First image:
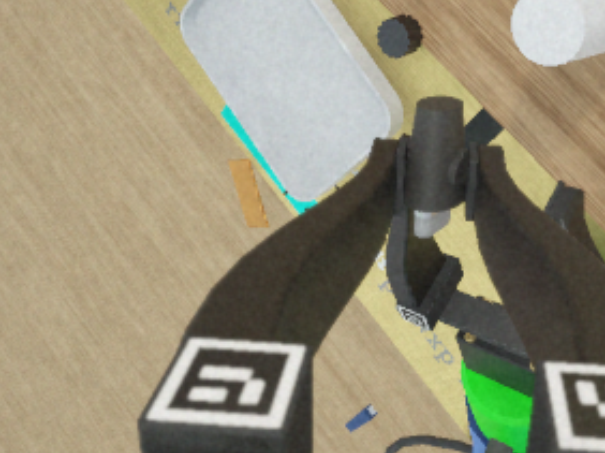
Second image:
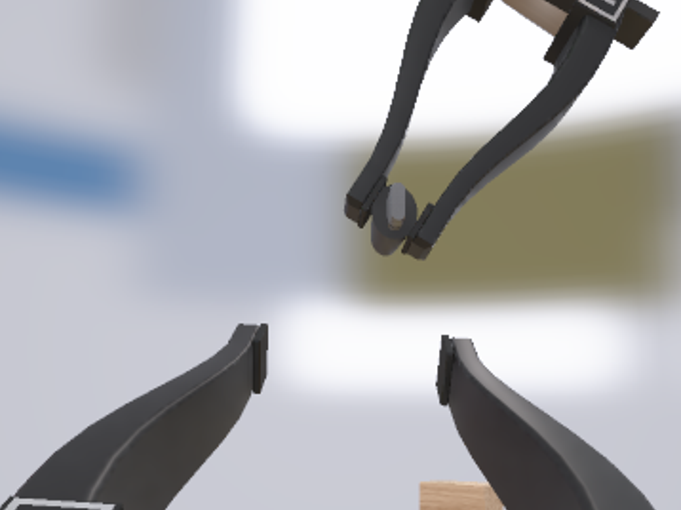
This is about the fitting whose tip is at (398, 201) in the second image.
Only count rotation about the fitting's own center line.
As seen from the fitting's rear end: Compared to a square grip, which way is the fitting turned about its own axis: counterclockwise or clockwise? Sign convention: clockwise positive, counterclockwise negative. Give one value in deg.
31
